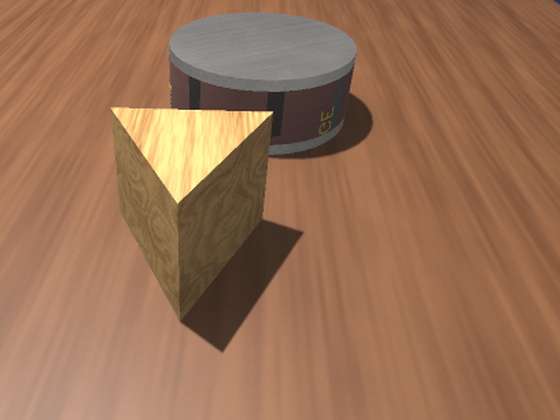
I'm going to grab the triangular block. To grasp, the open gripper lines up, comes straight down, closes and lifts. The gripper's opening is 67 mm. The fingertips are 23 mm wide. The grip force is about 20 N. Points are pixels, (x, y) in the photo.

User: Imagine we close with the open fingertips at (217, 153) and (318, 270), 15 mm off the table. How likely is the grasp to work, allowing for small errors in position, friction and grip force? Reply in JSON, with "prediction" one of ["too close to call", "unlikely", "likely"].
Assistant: {"prediction": "too close to call"}
